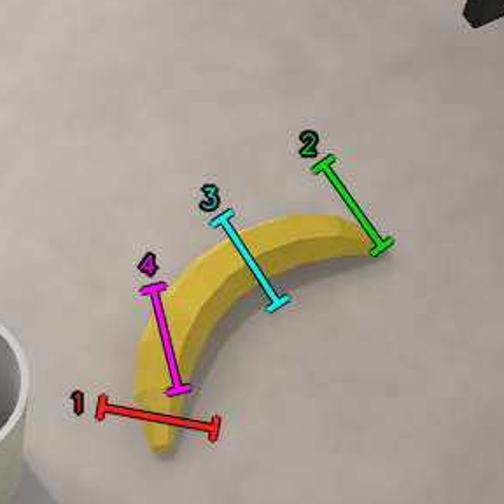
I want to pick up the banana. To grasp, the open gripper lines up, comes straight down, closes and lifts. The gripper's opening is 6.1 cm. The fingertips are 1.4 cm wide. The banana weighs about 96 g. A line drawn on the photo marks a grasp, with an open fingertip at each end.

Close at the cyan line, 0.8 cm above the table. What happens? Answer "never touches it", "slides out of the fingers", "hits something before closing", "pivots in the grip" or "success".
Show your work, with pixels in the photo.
Open fingertips: [222, 218] and [277, 303]
Way in: clear.
The fingers overlap it by 2.0 cm from their tips.
Width at the pads: 3.3 cm
Once gripped, the pads press on it about 5° from head-on.
Weight: about 96 g
Center of mass: [229, 294], 2.6 cm horizontally from the middle of where it's gripped
The pads can hold that.
Answer: success
